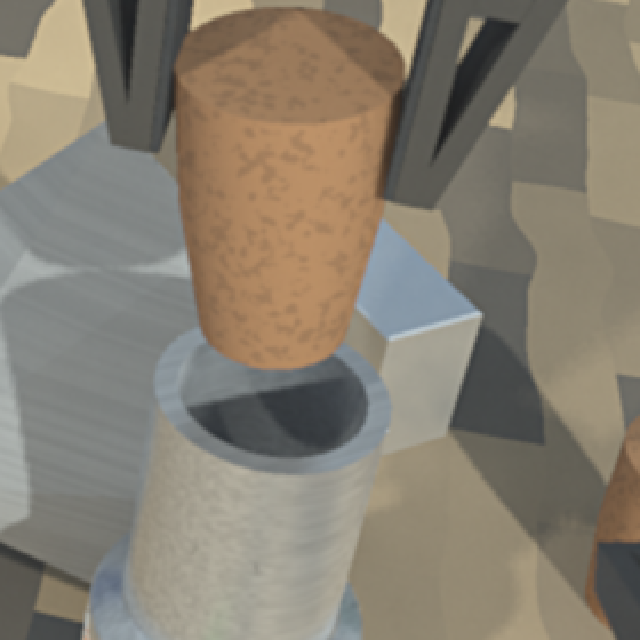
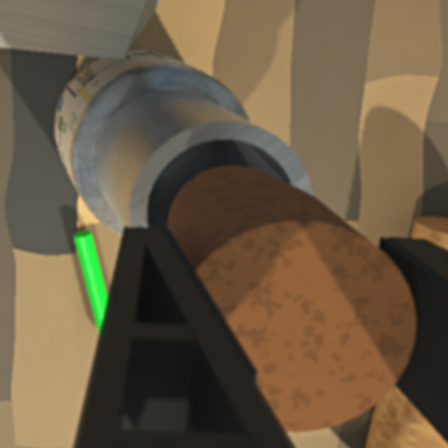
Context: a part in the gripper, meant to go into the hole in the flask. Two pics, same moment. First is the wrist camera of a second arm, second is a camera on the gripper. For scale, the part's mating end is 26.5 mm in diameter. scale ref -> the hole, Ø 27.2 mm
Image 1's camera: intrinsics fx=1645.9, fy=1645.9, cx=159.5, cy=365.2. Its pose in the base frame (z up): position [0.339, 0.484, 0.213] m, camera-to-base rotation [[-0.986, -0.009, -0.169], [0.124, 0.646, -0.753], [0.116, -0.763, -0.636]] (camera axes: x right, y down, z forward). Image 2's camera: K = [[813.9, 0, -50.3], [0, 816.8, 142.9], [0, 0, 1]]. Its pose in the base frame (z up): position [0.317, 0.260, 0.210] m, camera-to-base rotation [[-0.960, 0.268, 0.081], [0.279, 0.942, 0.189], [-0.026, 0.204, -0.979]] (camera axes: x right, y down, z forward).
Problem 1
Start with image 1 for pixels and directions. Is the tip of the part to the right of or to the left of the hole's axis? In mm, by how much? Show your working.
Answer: Leading end at (273,321), hole at (273,391)
Gap along the axis ≈ 11.3 mm
Pushed straight in, it lands at (260,383)
Its miss has a component of 14.2 px to the left
Scale that way ≈ 7.12 px/mm
Offset = 14.2 / 7.12 = 2.0 mm
Answer: 2.0 mm left
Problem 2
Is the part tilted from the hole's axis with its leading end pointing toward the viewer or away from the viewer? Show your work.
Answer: Leading end at (273,321)
30 mm back along its center line: (284,134)
If it were straight, that would be at (311,134)
The difference has a component of 3.9 px toward the viewer
At about 4.15 px/mm, that's 3.9 / 4.15 = 0.9 mm
Its back end leans asin(0.9 / 30) = 2° that way, so its leading end points away from the viewer
Answer: away
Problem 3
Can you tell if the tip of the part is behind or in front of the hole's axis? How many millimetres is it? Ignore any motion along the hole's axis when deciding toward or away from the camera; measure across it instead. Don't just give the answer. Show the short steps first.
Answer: Image 1: leading end at (273,321), hole at (273,391)
Image 2: leading end at (229,223), hole at (220,211)
Let g be the gap along the axis, d the offset away from image 1's camera, and s the offset to the right in image 1
s ≈ -2.0 mm
In image 1 it looks 9.4 mm out along the axis: 0.77 g + 0.64 d = 9.4
In image 2 it looks 2.4 mm out along the axis: 0.4 g - 0.61 d + 0.69 s = 2.4
Solving: g = 11.2 mm, d = 1.2 mm
Answer: 1.2 mm behind
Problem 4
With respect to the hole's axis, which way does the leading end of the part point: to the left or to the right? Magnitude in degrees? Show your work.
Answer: Leading end at (273,321)
30 mm back along its center line: (284,134)
If it were straight, that would be at (311,134)
The difference has a component of 25.9 px to the left
At about 8.01 px/mm, that's 25.9 / 8.01 = 3.2 mm
Its back end leans asin(3.2 / 30) = 6° that way, so its leading end points to the right
Answer: 6° right
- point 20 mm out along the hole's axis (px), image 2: (257,247)
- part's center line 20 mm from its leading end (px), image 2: (256,267)
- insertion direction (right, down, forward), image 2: [0.03, -0.20, 0.98]
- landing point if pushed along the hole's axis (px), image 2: (210,204)
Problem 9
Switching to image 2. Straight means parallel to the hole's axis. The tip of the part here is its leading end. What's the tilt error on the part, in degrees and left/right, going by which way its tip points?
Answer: 6° right
